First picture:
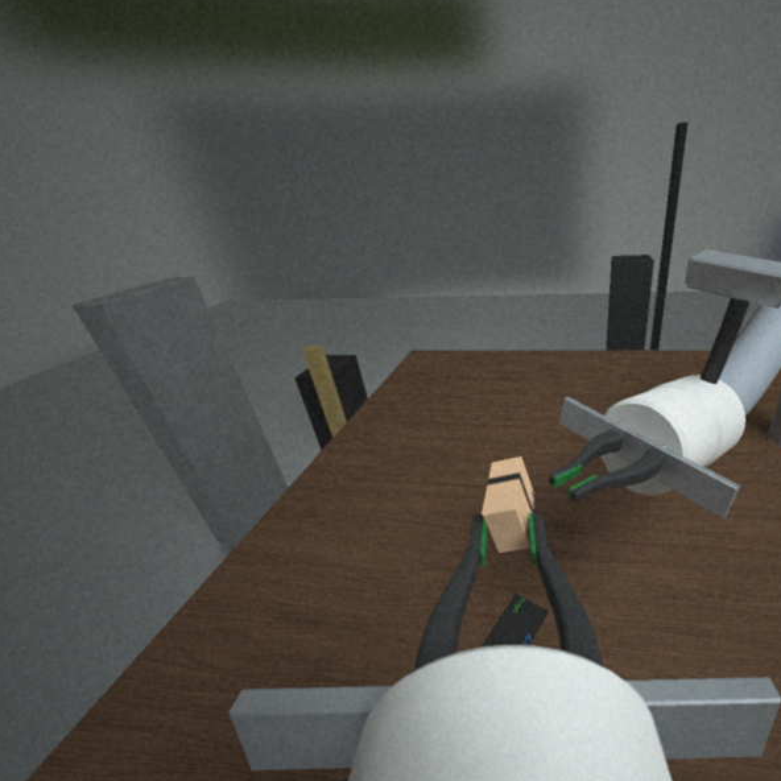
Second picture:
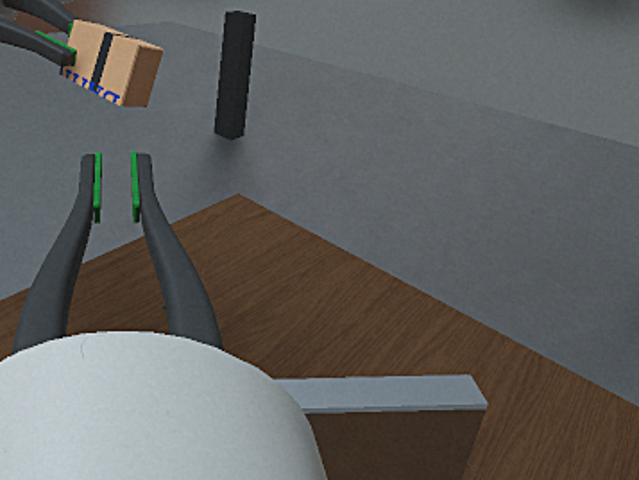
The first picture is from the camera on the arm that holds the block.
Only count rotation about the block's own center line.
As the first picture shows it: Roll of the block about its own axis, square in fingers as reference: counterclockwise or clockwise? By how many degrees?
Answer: 17 degrees counterclockwise

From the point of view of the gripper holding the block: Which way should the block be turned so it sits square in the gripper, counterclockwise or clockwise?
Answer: Clockwise

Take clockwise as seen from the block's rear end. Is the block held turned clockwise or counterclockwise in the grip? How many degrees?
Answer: 17 degrees counterclockwise
